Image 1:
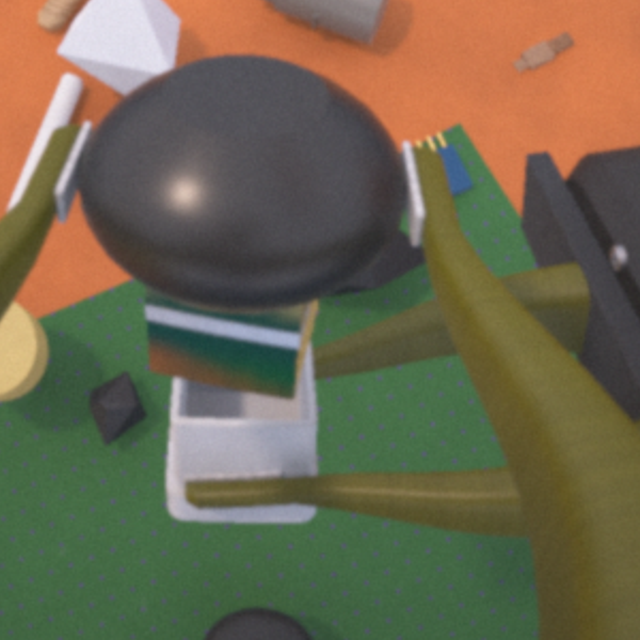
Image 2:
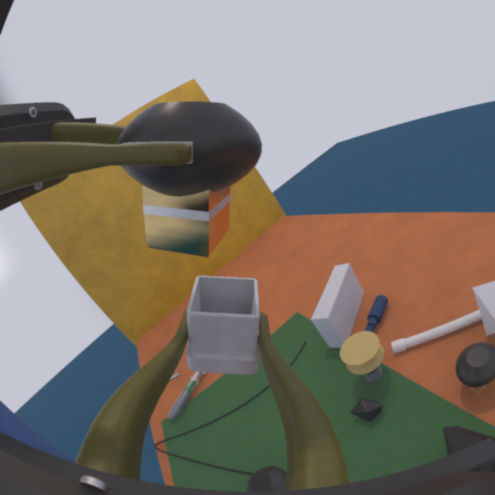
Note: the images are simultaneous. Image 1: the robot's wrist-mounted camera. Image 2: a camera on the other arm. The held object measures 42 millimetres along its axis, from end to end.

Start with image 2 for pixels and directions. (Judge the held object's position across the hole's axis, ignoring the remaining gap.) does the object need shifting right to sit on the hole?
yes
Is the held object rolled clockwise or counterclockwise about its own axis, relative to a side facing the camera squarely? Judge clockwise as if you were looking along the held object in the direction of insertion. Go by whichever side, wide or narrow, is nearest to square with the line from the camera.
Clockwise
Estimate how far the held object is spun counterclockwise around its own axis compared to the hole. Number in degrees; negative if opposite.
-13.1
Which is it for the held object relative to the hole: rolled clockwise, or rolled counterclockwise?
Clockwise
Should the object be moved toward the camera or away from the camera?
toward the camera
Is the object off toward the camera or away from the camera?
away from the camera
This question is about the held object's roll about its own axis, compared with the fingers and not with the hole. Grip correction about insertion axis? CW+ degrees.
-10.1°
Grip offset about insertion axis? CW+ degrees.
+10.1°
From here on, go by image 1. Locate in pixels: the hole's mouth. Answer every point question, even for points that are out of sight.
[244, 373]
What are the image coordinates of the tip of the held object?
[238, 341]
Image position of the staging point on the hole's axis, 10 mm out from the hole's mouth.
[245, 332]
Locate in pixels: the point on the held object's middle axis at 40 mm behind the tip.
[245, 103]
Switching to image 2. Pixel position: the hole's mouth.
[224, 294]
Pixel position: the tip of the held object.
[190, 239]
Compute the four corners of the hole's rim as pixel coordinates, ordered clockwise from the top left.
[199, 276], [254, 279], [256, 314], [190, 311]
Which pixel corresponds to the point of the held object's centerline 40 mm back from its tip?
[189, 108]
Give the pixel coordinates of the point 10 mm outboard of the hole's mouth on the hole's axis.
[225, 269]
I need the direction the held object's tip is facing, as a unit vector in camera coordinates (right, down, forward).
[-0.05, 0.90, 0.43]
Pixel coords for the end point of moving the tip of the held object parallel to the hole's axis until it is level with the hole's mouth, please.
[192, 290]
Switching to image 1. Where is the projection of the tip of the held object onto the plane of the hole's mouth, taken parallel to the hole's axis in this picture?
[236, 424]
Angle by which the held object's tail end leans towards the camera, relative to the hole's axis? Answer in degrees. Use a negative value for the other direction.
0.3
